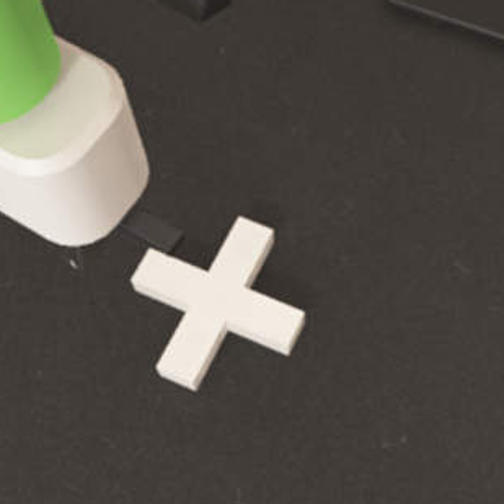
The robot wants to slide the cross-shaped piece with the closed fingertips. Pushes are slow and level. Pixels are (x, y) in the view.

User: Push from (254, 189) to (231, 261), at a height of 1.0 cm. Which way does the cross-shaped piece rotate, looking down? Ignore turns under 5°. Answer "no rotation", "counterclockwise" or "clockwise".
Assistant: no rotation
